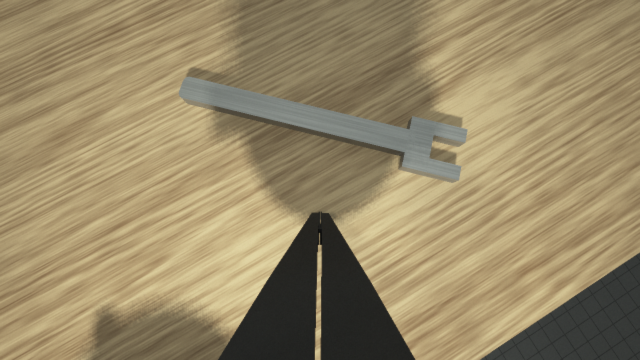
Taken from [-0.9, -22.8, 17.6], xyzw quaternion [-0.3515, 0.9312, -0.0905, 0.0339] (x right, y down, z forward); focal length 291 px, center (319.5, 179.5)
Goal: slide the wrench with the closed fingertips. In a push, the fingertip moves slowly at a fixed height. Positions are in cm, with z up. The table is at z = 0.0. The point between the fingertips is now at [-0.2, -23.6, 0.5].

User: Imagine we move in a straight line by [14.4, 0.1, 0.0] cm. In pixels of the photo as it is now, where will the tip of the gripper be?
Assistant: [152, 72]

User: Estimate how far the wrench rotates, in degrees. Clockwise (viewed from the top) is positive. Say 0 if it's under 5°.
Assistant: 0

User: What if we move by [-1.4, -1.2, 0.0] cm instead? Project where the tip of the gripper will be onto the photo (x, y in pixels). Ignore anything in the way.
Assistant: [352, 219]
